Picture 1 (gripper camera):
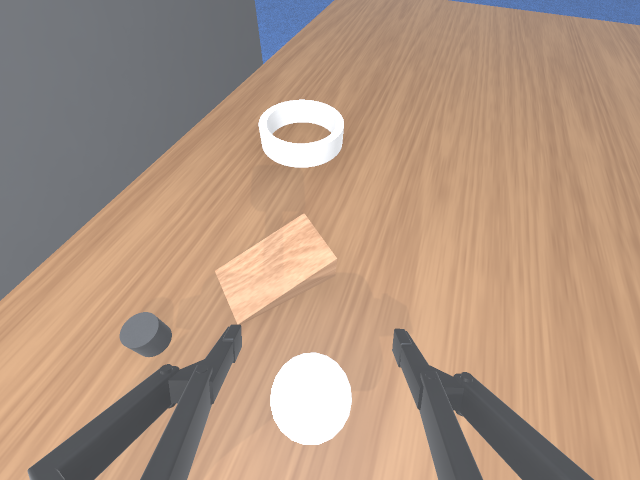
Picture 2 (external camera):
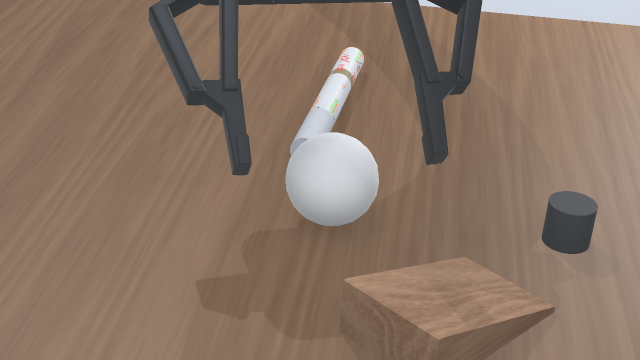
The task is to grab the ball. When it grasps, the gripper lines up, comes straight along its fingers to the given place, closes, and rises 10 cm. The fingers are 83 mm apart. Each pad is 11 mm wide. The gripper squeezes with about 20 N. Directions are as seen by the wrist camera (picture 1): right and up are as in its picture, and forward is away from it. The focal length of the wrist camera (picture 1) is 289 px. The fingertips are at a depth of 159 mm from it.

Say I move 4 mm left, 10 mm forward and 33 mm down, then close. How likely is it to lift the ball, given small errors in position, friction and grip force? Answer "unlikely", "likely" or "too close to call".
likely

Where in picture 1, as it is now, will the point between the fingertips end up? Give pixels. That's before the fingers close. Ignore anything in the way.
(311, 388)

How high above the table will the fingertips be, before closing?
17 mm

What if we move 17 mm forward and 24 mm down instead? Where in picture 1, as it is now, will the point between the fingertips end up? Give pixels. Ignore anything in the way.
(317, 368)

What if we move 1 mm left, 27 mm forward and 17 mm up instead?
(316, 297)

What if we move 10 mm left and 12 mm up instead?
(299, 316)

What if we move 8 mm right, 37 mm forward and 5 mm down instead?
(329, 327)
